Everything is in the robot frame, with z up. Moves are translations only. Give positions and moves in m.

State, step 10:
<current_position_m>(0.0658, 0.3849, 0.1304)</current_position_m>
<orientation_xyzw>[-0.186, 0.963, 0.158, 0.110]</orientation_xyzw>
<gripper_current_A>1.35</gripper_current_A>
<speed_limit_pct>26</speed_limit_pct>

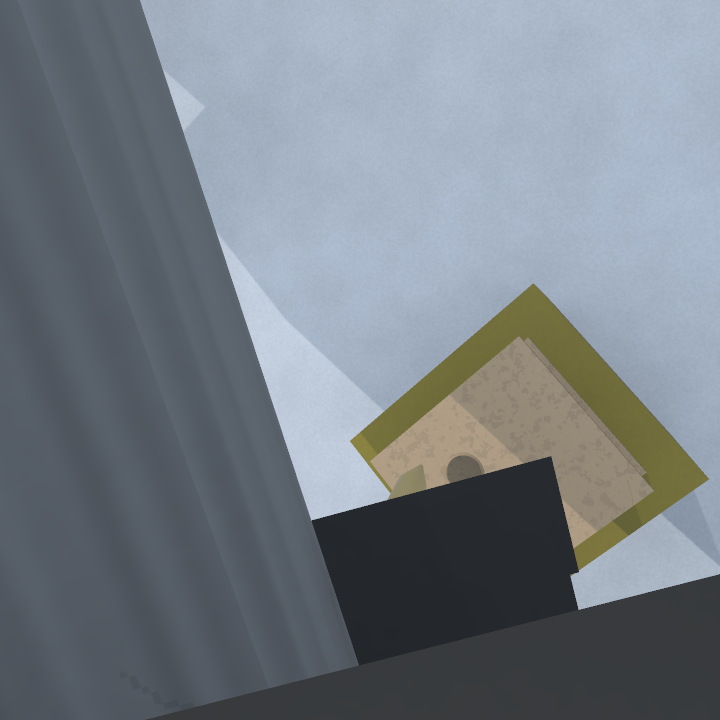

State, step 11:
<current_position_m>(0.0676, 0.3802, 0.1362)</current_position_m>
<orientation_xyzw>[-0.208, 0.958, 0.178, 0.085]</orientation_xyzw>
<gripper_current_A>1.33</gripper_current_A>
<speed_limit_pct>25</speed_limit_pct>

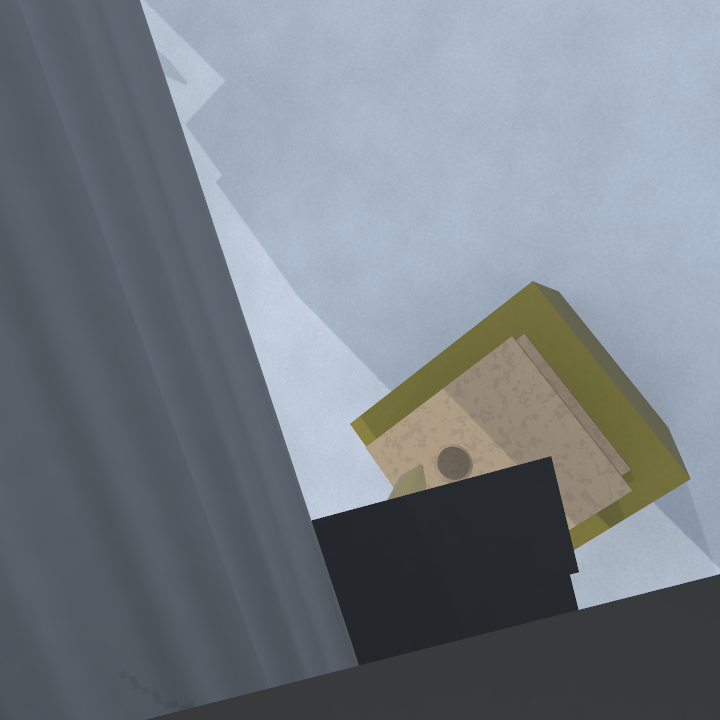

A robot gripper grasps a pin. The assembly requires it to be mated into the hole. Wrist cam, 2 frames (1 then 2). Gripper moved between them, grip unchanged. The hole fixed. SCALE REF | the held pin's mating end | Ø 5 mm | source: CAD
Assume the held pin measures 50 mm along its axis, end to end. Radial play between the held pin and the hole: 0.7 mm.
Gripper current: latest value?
1.33 A
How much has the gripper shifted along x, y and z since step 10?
(0.0018, -0.0047, 0.0058)
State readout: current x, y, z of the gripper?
(0.0676, 0.3802, 0.1362)
